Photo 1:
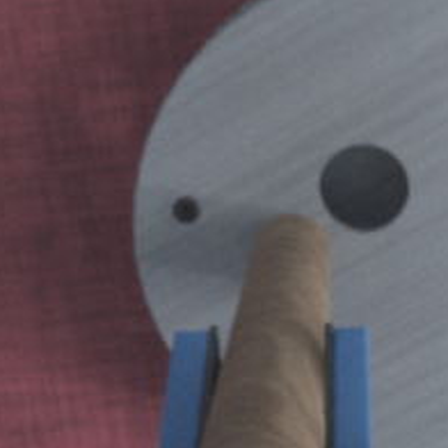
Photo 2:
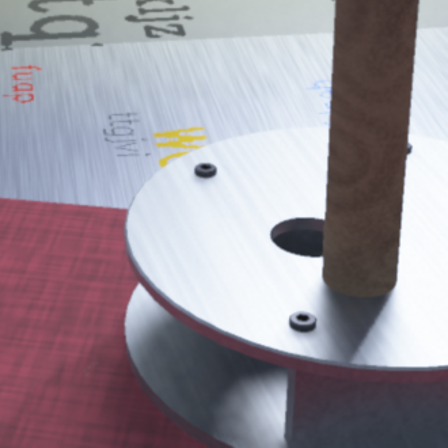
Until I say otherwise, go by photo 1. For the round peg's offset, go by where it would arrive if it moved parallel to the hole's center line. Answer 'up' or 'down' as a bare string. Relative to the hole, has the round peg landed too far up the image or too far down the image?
down
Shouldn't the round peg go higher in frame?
Yes
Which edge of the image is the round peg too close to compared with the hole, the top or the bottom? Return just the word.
bottom
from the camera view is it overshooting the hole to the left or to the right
to the left
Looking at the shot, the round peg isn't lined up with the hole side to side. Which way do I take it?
Right
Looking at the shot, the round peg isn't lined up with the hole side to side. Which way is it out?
Left
